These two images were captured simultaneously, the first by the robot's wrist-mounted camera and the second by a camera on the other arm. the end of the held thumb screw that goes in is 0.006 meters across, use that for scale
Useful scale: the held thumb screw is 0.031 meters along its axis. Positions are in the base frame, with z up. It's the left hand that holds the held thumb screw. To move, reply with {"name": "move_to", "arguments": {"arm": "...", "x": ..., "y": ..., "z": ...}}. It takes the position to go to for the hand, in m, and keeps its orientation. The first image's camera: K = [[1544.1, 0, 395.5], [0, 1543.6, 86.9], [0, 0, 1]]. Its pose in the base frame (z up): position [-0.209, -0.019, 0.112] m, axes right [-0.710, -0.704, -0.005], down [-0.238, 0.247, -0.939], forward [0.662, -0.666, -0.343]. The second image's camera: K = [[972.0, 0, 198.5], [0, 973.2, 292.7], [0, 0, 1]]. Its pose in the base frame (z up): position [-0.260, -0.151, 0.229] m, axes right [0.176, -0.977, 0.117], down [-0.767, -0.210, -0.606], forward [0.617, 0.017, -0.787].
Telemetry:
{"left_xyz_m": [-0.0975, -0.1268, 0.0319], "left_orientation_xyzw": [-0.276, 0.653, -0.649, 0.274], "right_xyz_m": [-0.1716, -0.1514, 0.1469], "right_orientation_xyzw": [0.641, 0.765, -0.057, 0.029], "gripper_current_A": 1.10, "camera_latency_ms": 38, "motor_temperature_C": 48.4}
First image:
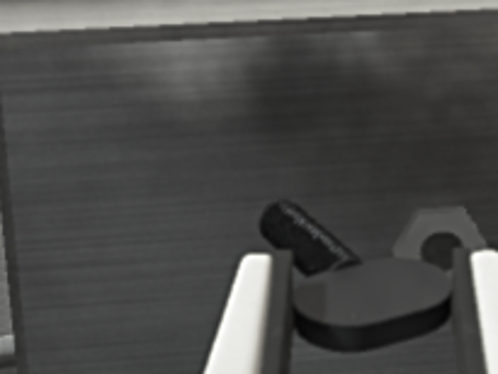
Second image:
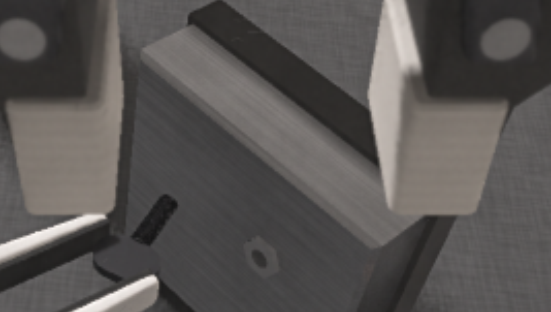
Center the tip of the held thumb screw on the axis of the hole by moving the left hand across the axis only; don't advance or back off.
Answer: {"name": "move_to", "arguments": {"arm": "left", "x": -0.1116, "y": -0.1457, "z": 0.0181}}

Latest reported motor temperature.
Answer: 48.4 C
